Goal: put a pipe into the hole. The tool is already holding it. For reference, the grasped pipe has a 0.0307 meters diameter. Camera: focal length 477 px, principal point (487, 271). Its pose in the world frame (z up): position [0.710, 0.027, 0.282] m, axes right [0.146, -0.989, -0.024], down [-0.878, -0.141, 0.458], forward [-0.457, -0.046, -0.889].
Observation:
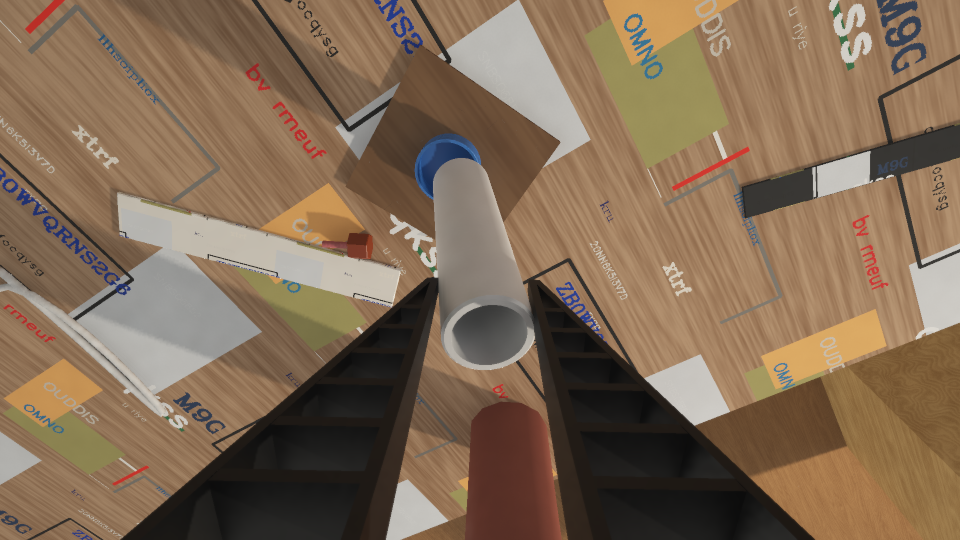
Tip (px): (461, 185)
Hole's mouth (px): (447, 172)
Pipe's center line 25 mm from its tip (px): (464, 204)
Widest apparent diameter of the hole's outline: 61 px
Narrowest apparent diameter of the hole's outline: 58 px
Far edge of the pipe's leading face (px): (453, 210)
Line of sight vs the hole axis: 16.7°
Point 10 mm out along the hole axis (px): (445, 177)
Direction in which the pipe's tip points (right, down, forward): [-0.12, -0.53, 0.84]
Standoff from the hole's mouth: 0.011 m
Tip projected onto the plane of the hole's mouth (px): (462, 179)
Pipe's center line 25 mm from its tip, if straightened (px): (457, 200)

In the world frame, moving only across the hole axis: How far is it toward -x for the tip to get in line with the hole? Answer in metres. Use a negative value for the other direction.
-0.003

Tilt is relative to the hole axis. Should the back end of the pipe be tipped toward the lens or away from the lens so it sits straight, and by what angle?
Toward the lens, 2.0°

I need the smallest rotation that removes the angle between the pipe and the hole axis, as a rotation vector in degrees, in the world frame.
[-9, 4, 0]

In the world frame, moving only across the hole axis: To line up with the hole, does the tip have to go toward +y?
Yes

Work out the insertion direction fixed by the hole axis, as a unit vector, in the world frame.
[0.00, 0.00, -1.00]
